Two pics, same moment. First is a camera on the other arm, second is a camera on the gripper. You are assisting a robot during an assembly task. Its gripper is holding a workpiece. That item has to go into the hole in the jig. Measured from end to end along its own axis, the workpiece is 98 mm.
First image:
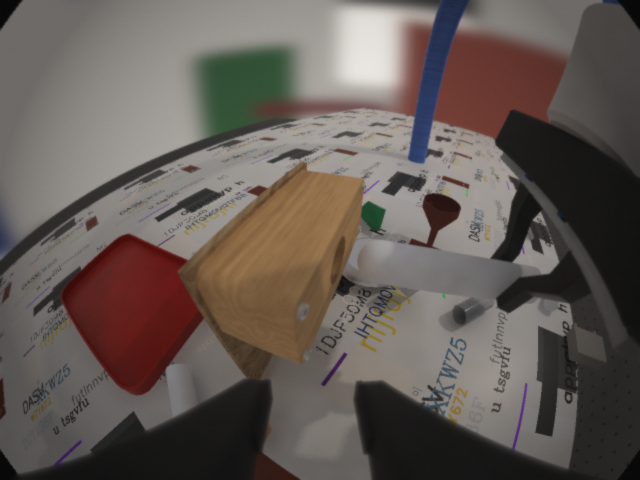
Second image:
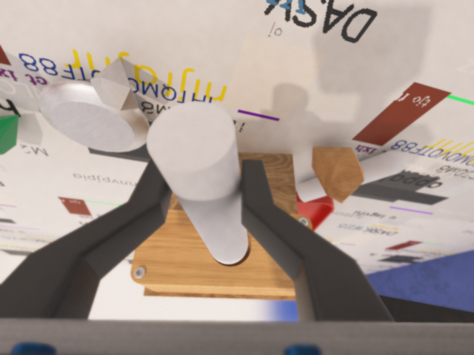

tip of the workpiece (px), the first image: (358, 258)
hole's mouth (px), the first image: (338, 260)
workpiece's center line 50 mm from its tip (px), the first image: (459, 274)
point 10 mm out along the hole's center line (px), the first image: (358, 265)
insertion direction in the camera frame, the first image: [-0.94, -0.21, 0.27]
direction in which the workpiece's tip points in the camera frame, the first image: [-0.97, -0.16, 0.20]
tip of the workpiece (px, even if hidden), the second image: (230, 248)
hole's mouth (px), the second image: (230, 245)
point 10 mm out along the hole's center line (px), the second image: (230, 240)
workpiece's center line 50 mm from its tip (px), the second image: (218, 213)
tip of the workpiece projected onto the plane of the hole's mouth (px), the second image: (230, 252)
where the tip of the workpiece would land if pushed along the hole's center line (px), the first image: (338, 253)
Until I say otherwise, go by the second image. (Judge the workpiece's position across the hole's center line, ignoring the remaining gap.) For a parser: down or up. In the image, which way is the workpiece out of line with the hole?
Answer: down
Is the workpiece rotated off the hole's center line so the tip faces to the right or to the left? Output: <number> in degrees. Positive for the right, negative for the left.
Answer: 5
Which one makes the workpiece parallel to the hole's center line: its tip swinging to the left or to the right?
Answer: left
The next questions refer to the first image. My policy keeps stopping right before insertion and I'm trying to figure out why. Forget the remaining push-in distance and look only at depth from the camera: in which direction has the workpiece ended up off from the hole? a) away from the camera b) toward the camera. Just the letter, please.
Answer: b
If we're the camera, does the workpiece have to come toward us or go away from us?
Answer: away from us
